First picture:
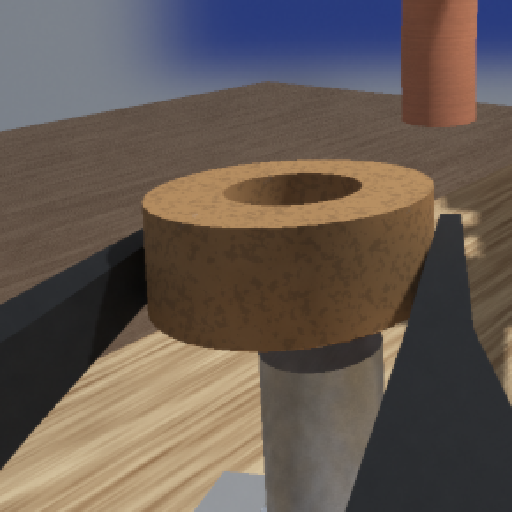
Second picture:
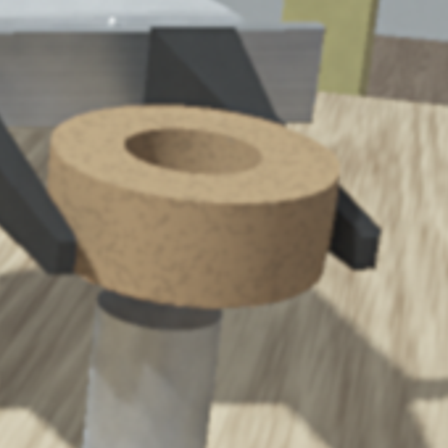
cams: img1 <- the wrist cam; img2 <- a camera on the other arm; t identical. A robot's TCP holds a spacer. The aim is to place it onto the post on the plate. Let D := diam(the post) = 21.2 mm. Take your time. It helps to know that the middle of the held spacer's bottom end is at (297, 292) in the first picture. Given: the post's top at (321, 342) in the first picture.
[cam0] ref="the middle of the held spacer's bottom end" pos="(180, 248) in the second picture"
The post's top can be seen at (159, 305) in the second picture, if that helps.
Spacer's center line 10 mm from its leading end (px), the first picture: (295, 235)
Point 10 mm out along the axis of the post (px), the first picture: (319, 288)
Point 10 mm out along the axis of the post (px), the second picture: (164, 252)
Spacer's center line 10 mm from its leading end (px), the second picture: (186, 195)
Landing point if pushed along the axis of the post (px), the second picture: (174, 301)
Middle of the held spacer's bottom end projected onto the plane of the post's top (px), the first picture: (299, 347)
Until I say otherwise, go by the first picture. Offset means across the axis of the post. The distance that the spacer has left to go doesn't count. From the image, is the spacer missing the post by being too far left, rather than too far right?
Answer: Yes
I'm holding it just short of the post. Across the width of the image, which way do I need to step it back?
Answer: To the right.
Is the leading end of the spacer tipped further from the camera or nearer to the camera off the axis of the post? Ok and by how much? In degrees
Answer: 2.5 deg nearer
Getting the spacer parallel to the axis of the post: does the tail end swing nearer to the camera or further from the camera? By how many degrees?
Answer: 2.5 deg nearer
